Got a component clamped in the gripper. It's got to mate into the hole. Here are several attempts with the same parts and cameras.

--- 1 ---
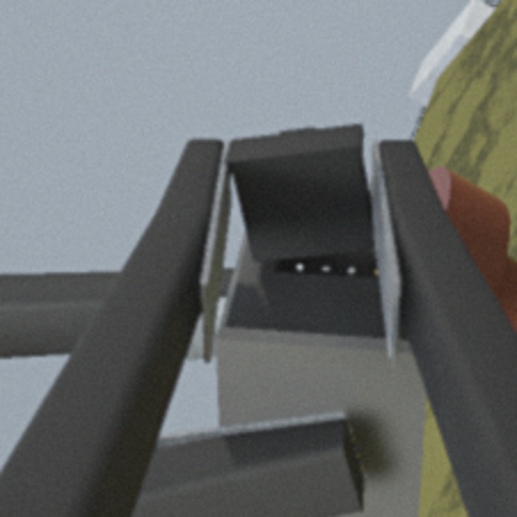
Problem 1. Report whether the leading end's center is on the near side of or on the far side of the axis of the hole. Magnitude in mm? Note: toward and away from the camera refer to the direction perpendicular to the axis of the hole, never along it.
Far side, 0.4 mm
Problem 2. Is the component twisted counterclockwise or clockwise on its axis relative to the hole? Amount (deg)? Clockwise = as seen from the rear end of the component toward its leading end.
Counterclockwise, 0.2°
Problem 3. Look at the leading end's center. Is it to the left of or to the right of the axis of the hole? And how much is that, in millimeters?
Left, 3.8 mm
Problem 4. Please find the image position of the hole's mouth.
(338, 261)
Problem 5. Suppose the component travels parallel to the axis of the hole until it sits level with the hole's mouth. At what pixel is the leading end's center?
(315, 259)

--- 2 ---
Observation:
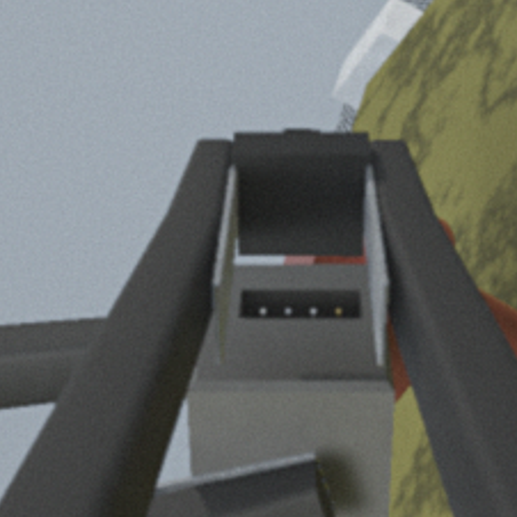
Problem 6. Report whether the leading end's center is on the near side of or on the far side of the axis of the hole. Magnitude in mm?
0.0 mm
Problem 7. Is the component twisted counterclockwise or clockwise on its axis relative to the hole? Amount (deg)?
0.0°
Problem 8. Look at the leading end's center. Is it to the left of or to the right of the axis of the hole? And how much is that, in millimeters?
0.0 mm
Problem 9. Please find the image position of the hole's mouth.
(300, 303)
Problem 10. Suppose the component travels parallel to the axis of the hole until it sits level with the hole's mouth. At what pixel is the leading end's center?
(300, 303)

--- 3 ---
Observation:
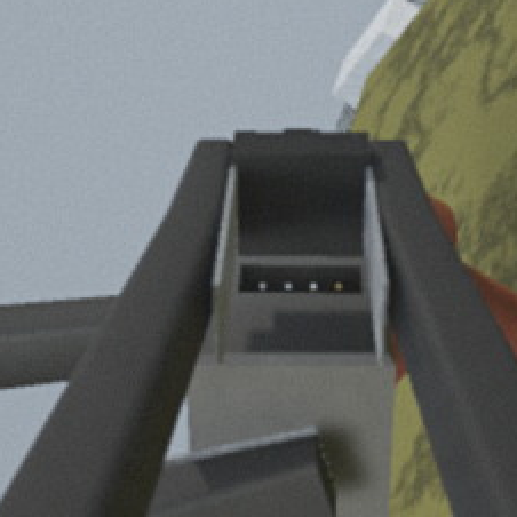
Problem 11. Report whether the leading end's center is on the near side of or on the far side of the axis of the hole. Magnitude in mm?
0.0 mm
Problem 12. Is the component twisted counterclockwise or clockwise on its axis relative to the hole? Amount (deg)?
0.0°
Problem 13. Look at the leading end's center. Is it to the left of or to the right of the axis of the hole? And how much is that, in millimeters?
0.0 mm
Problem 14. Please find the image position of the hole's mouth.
(300, 278)
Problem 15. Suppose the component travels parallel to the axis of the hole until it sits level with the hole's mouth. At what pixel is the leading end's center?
(300, 278)

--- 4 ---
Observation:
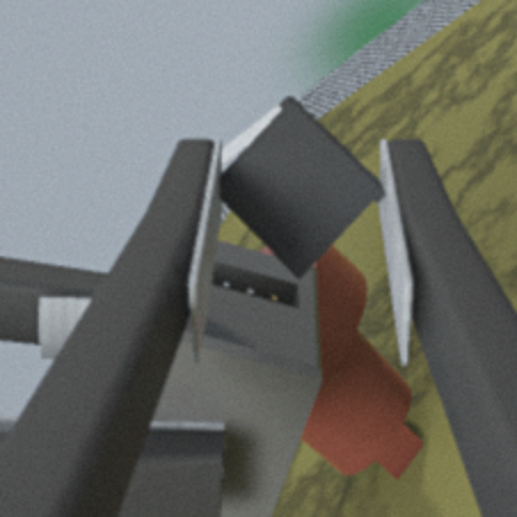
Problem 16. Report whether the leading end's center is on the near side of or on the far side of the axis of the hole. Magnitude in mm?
Near side, 5.3 mm
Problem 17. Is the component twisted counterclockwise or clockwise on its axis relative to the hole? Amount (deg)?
Clockwise, 18.5°
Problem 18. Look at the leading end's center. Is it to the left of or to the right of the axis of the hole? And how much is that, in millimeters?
Left, 0.2 mm
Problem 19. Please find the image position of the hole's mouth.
(241, 280)
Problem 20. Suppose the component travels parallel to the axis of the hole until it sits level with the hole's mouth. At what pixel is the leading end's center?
(234, 296)

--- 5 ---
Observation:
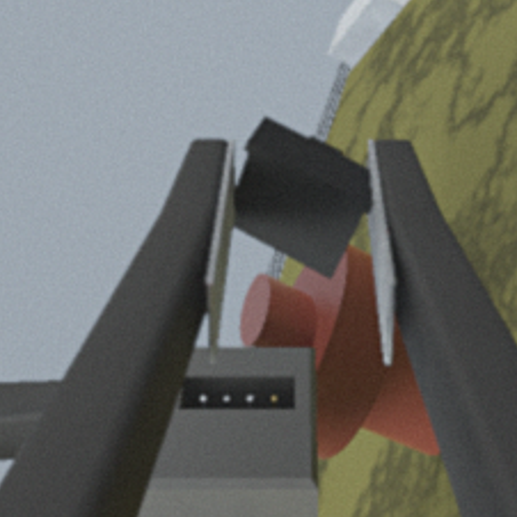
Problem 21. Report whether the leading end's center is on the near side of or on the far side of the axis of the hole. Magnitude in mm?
Far side, 1.0 mm
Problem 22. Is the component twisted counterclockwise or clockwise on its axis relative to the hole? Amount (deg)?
Clockwise, 20.1°
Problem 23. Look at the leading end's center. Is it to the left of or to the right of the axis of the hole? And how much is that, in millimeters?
Right, 8.2 mm
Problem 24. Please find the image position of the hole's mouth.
(238, 392)
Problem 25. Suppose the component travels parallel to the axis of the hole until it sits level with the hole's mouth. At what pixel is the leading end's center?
(284, 385)

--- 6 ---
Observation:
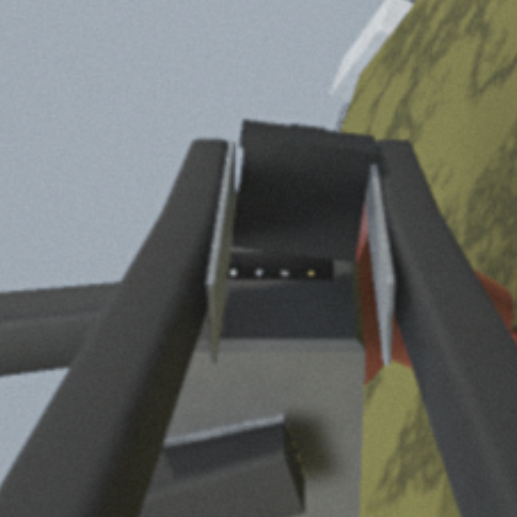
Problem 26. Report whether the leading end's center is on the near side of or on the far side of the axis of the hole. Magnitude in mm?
Near side, 0.4 mm
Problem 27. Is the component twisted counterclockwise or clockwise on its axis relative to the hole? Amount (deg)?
0.0°
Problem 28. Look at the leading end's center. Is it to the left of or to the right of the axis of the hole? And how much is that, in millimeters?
Right, 3.3 mm
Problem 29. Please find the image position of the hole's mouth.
(272, 265)
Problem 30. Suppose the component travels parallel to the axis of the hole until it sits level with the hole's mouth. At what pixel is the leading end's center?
(292, 266)
